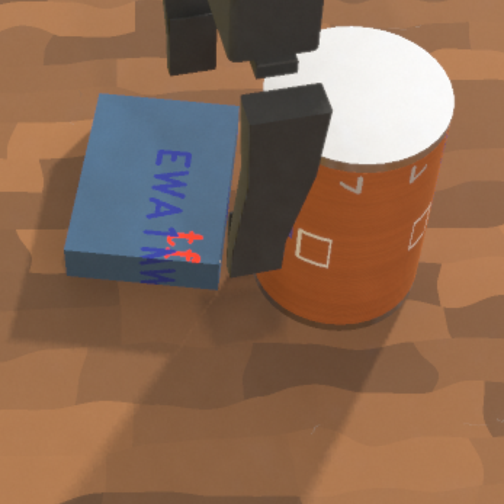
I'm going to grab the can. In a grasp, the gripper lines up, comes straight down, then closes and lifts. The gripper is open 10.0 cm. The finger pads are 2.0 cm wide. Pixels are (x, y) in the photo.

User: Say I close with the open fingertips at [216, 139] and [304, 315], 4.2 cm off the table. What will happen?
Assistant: It slips out as the fingers close.
